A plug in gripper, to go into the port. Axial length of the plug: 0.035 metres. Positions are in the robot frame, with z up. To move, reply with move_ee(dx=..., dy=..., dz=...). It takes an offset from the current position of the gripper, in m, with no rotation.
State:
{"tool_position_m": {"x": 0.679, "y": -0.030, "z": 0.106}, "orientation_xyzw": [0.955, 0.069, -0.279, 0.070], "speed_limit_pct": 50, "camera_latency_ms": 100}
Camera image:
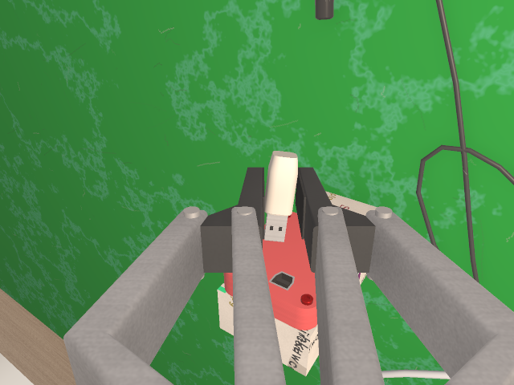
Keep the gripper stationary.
move_ee(dx=0.000, dy=0.000, dz=0.000)
